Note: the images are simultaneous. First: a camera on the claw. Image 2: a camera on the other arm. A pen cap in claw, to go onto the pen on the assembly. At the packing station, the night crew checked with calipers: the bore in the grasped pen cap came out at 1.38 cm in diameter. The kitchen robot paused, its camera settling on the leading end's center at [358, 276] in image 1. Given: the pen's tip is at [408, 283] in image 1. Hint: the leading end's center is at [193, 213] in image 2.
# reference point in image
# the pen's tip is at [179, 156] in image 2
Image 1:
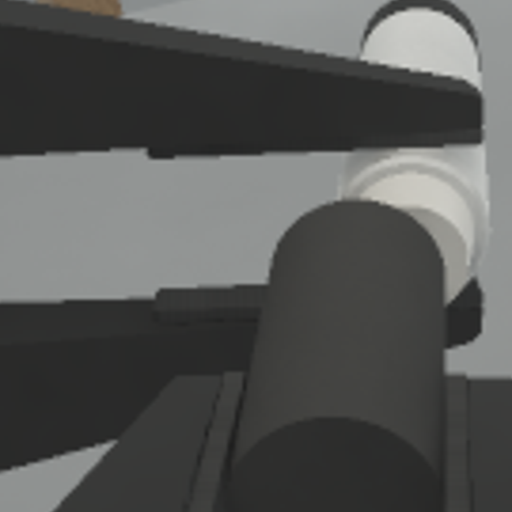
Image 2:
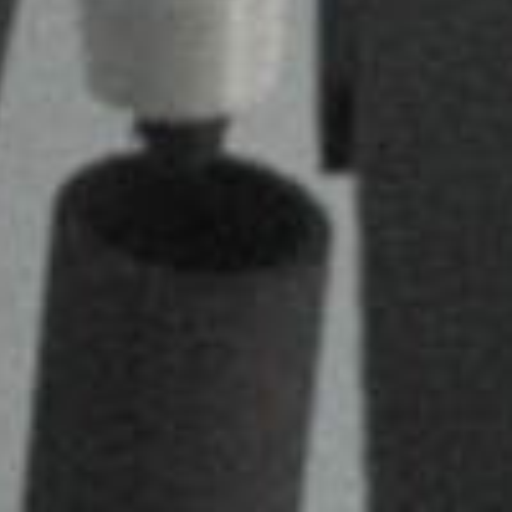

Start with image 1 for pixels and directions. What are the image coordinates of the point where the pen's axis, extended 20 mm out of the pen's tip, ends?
[404, 374]
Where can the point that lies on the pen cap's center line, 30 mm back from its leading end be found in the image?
[339, 460]
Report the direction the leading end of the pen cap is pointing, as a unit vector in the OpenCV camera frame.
[0.01, -0.34, 0.94]
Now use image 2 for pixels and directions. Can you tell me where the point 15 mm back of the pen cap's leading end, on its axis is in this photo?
[167, 448]
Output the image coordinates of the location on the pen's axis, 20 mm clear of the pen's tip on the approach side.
[181, 460]
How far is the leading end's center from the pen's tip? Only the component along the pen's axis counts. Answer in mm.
1 mm
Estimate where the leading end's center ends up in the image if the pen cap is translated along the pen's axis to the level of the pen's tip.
[193, 196]
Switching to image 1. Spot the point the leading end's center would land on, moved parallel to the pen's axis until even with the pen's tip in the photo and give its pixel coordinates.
[358, 272]
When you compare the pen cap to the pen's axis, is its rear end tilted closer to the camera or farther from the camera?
Farther
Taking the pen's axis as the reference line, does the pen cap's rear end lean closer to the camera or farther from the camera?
Farther
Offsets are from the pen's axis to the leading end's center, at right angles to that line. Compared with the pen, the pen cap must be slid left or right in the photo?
Right
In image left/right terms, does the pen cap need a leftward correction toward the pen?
No
